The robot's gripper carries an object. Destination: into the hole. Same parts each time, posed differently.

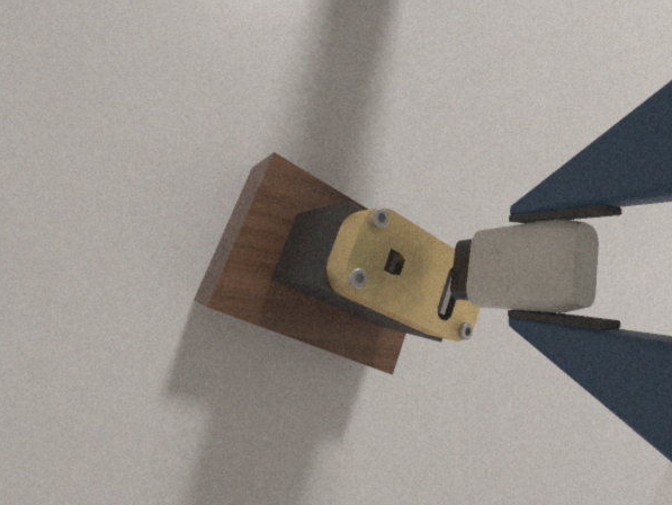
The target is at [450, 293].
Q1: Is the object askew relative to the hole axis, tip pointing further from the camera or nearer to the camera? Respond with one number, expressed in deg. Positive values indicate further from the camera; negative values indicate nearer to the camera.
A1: -1.4
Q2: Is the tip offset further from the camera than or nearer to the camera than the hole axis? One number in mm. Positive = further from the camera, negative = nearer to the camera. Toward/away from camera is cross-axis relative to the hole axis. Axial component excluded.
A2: -9.0
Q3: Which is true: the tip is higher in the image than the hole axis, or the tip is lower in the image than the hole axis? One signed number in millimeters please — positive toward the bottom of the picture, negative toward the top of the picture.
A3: -8.9
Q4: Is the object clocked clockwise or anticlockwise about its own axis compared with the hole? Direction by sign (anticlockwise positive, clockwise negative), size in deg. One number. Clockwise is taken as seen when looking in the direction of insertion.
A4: 10.0
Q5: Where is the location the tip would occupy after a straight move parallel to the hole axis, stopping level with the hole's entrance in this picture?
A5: [434, 268]
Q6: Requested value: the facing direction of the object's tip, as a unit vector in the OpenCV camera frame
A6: [-0.49, 0.06, 0.87]

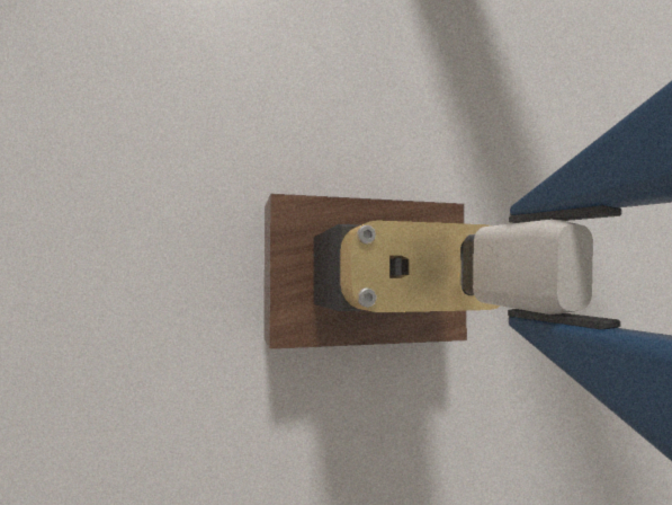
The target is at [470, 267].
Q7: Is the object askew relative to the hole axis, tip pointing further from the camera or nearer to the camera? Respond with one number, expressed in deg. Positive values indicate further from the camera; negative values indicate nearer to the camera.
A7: -1.8
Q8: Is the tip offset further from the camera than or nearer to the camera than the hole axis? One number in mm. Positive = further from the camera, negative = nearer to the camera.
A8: -6.4
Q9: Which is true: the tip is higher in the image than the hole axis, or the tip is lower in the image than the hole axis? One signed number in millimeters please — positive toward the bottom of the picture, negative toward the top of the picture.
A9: -1.1
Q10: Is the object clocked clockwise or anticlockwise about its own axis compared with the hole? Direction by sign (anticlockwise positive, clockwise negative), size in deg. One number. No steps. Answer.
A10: 0.0
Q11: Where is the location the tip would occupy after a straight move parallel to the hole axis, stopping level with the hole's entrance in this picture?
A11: [455, 265]
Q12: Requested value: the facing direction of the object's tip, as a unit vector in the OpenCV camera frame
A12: [-0.27, -0.01, 0.96]

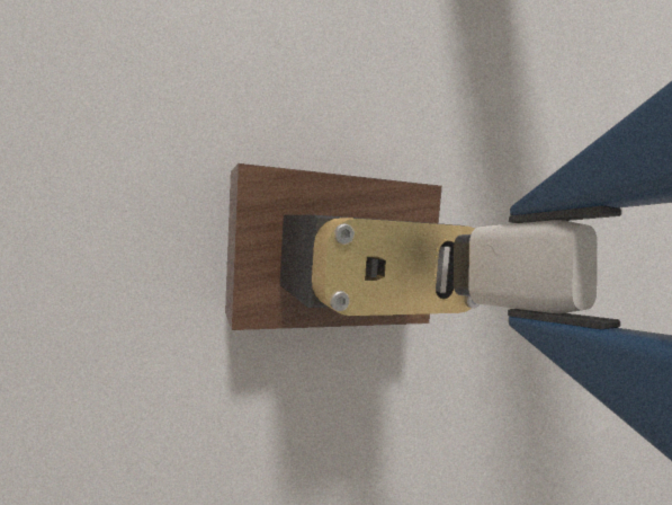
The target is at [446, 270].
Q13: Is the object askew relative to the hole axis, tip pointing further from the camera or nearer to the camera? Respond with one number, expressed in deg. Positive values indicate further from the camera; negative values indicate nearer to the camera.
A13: -7.5
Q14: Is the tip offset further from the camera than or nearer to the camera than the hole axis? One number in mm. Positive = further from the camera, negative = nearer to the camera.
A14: -1.0
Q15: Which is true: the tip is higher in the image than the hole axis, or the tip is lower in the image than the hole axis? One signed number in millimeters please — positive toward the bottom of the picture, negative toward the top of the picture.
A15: -2.8
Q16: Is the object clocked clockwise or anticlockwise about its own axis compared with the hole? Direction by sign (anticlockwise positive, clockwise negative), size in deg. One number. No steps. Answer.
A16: 0.0
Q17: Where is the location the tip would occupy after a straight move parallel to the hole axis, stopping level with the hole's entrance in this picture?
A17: [445, 262]
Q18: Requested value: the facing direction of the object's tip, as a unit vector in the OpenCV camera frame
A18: [-0.47, 0.00, 0.88]

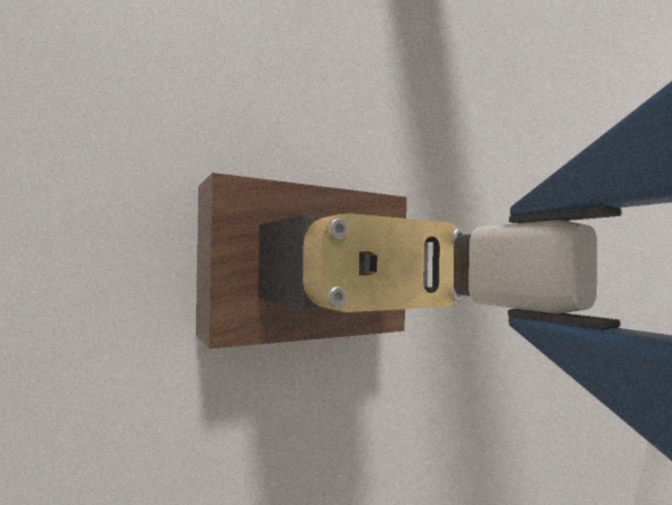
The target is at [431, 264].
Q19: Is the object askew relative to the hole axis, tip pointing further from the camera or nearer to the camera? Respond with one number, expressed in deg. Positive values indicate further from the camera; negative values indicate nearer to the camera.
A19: 0.0
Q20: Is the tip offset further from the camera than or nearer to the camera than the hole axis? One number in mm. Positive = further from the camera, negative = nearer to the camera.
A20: 0.0
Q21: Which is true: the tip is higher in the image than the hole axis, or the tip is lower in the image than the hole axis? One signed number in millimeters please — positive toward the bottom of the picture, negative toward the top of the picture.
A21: 0.0
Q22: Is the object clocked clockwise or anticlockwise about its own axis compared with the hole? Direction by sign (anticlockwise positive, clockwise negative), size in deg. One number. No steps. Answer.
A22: 0.0
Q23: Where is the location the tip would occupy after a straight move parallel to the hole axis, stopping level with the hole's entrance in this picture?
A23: [431, 264]
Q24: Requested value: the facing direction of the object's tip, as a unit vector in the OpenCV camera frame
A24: [-0.47, 0.00, 0.88]

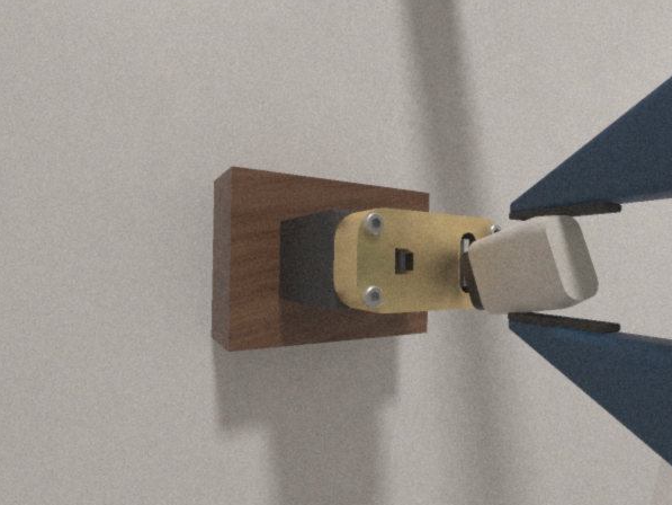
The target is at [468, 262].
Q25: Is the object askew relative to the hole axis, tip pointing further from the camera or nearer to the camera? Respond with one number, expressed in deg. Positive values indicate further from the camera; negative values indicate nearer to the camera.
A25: 14.9
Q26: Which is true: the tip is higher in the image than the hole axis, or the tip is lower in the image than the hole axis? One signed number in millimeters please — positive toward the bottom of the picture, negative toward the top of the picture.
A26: 6.3
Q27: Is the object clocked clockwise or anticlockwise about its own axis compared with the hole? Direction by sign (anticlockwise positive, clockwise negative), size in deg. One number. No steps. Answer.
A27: 9.3
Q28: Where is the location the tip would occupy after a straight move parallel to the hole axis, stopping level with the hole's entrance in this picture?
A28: [467, 280]
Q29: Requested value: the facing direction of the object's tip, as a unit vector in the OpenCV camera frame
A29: [-0.23, 0.20, 0.95]

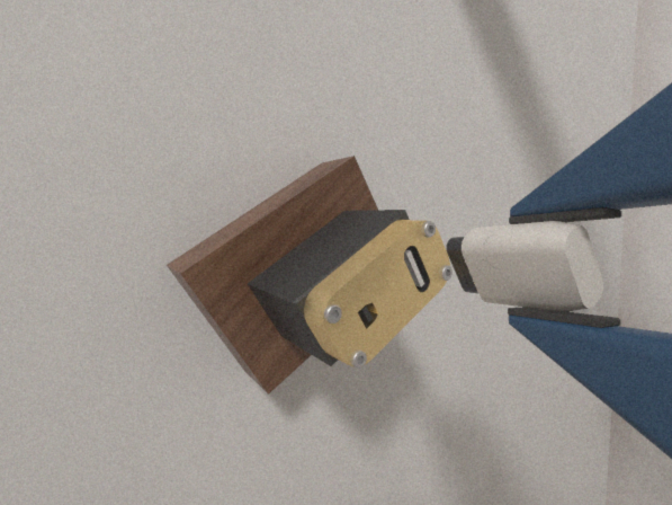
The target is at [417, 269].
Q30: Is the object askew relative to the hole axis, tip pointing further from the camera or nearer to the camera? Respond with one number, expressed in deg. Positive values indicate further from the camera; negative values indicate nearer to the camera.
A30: 4.9
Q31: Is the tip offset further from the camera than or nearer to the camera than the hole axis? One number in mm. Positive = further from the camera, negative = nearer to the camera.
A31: -4.5
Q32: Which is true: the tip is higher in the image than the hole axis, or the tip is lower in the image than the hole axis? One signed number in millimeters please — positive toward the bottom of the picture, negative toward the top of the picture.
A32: -4.0
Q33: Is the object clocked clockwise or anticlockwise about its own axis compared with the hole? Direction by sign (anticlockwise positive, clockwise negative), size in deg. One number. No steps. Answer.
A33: -4.2
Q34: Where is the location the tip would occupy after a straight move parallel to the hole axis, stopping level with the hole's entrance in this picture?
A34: [410, 258]
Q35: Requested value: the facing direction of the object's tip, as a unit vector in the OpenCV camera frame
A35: [-0.47, 0.00, 0.88]

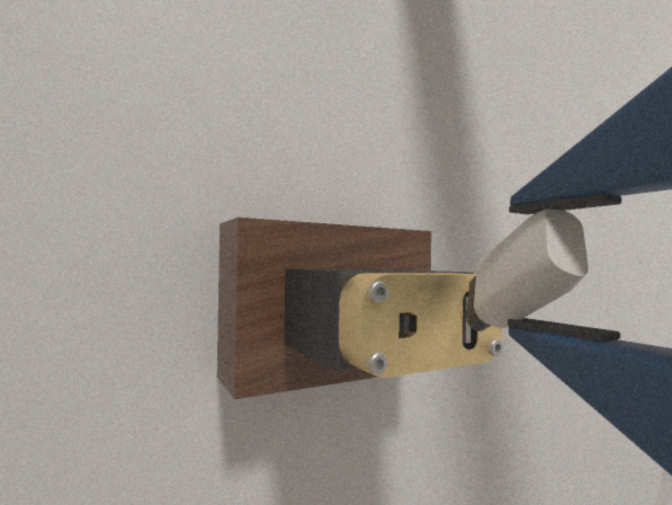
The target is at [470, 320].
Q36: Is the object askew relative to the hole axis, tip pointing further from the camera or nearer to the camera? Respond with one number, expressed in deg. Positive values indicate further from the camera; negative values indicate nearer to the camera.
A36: 17.7
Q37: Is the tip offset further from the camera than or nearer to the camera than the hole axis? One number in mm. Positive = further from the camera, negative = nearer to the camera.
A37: -5.5
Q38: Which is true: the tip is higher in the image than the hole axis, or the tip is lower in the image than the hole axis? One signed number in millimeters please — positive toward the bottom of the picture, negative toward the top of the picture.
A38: -6.1
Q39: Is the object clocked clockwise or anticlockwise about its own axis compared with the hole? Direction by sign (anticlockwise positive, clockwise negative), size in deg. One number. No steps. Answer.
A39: -28.1
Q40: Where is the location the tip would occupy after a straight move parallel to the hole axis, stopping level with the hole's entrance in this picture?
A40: [461, 301]
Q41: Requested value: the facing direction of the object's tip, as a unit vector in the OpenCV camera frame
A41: [-0.23, 0.51, 0.83]

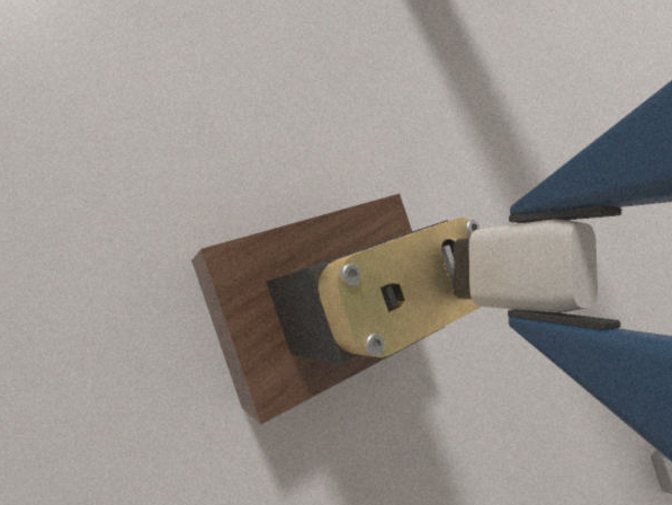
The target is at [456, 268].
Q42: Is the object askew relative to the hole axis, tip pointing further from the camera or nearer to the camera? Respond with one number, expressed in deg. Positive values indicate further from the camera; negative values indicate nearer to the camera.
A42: -1.1
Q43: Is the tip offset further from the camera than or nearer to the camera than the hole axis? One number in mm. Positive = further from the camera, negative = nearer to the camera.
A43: 0.1
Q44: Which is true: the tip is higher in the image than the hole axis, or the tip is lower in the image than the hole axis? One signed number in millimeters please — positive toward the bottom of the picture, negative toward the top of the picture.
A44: 0.3
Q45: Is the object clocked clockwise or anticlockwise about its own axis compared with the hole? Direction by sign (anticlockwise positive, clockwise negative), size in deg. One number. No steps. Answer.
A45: -17.9
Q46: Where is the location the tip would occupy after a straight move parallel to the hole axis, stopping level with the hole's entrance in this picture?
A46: [456, 269]
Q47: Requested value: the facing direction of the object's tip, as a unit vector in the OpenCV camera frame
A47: [-0.46, 0.04, 0.89]
